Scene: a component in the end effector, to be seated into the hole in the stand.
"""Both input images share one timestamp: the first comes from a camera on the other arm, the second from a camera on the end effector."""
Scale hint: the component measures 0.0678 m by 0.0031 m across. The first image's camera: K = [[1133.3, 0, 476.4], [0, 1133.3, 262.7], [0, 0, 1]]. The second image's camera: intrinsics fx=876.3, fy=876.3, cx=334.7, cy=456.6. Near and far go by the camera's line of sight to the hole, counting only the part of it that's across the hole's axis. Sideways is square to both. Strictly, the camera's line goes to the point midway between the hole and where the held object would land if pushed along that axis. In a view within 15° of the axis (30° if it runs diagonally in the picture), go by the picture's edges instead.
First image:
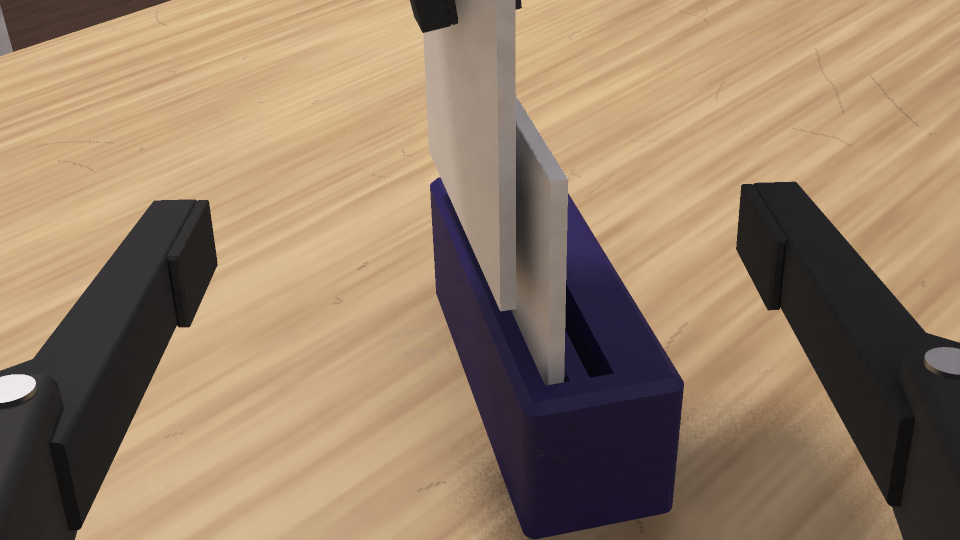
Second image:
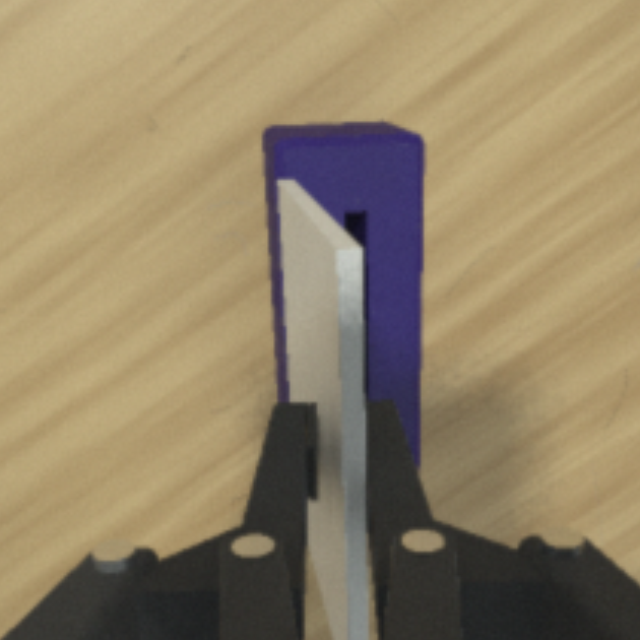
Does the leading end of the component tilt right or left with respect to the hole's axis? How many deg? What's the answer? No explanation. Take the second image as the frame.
Left, 1 deg
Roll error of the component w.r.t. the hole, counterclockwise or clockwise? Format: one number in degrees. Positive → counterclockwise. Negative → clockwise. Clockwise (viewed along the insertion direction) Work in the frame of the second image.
0
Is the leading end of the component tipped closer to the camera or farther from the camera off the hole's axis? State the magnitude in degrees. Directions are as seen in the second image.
Farther, 1 deg
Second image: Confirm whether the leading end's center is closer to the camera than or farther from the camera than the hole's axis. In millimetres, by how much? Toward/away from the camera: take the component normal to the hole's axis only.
Closer, 14.1 mm
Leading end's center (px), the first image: (467, 222)
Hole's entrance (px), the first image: (549, 274)
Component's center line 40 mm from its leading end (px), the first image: (462, 43)
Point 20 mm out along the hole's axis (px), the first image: (550, 193)
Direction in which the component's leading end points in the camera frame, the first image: [0.02, 0.84, 0.54]
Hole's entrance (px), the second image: (358, 368)
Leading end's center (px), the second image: (294, 348)
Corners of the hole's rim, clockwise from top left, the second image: (344, 212), (367, 210), (370, 502), (351, 504)
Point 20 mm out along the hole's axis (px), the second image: (375, 400)
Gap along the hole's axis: 10.3 mm
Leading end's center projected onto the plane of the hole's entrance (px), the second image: (289, 334)
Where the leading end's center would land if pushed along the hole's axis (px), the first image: (469, 262)
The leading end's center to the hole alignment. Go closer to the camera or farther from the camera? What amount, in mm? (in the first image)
Closer, 5.2 mm
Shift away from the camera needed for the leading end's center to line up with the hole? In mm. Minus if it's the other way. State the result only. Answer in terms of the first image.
-5.2
